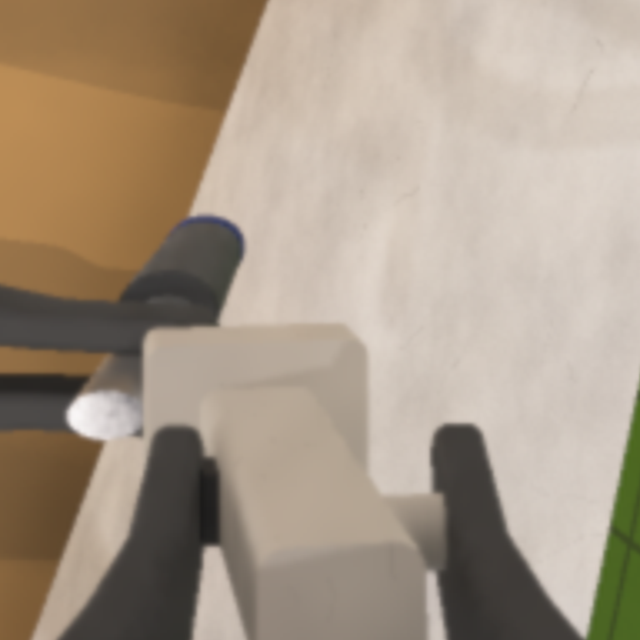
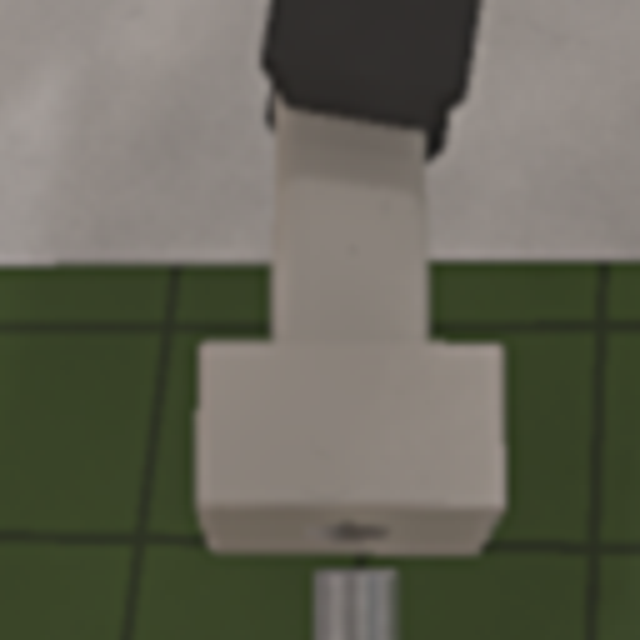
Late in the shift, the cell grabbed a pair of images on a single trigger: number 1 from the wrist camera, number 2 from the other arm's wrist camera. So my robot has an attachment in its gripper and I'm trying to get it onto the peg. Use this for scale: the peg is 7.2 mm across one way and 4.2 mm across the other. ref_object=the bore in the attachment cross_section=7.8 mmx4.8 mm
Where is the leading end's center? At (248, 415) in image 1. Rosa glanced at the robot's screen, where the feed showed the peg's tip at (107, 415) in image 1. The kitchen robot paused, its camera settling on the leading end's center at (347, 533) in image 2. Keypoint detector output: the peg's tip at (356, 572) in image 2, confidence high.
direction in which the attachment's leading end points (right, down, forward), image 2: [-0.01, 0.94, -0.35]
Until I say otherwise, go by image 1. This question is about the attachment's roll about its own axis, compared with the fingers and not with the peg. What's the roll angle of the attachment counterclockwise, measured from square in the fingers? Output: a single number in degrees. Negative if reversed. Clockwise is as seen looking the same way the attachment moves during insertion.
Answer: 0
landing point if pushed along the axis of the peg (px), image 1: (249, 412)
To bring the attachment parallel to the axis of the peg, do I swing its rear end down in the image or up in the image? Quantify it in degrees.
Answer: 1° up
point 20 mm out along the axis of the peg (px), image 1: (74, 470)
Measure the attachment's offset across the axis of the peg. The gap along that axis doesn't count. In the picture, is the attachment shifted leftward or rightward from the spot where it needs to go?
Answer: It's shifted rightward.
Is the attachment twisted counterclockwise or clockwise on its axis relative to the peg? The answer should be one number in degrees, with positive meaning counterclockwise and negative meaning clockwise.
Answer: 0
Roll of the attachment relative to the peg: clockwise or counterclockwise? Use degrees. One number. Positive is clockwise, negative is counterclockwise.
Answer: 0
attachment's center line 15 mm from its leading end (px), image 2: (348, 266)
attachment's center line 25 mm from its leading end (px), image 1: (284, 493)
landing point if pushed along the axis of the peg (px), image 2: (348, 563)
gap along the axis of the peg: 2 mm
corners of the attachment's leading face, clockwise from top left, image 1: (143, 328), (350, 321), (352, 502), (142, 513)
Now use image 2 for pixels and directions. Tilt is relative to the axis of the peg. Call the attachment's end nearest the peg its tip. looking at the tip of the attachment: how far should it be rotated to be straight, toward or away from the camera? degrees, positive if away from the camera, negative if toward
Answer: +9°
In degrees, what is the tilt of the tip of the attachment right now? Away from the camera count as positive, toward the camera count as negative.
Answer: -9°
